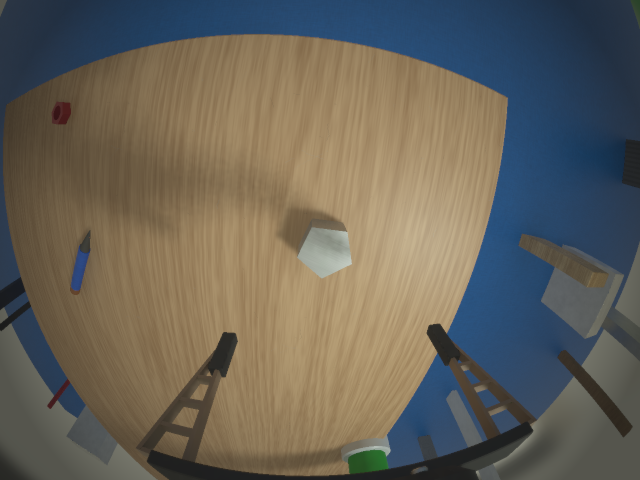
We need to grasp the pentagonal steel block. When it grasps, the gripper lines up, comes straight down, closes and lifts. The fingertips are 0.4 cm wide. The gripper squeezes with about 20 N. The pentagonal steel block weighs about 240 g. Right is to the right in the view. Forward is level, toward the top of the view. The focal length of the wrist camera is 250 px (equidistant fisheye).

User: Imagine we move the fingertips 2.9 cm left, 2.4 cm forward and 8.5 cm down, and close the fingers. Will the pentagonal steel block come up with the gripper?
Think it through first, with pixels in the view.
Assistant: Open fingertips: (227, 244) and (358, 242)
Their height above the table: 0.9 cm
Way in: clear.
The fingers overlap it by 1.8 cm from their tips.
Width at the pads: 3.9 cm
Once gripped, the pads press on it about 20° from head-on.
Weight: about 240 g
Center of mass: (325, 246), 0.1 cm horizontally from the middle of where it's gripped
The pads can hold that.
Answer: Yes

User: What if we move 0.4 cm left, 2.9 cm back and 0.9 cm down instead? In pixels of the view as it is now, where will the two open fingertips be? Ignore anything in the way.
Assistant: (242, 359) and (406, 353)

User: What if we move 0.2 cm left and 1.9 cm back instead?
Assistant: (239, 359) and (417, 352)

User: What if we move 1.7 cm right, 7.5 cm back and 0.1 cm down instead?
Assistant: (280, 408) and (422, 397)

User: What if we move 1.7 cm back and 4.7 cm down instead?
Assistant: (256, 313) and (399, 308)

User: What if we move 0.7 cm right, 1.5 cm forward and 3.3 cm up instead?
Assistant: (227, 359) and (470, 343)

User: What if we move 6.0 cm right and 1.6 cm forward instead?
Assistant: (345, 314) and (508, 295)

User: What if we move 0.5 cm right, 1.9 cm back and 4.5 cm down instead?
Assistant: (262, 317) and (406, 311)

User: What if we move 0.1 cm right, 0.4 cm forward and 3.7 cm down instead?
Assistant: (251, 297) and (409, 292)
